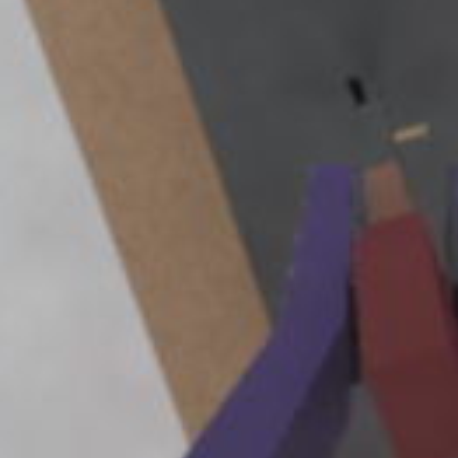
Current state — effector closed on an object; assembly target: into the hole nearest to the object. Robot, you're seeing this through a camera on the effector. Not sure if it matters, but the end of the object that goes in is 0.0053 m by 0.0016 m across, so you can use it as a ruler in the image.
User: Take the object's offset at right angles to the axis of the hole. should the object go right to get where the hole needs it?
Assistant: no
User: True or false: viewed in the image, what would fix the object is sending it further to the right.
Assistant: False
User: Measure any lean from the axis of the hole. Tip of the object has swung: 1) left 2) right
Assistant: 1
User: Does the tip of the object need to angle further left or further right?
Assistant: Further right
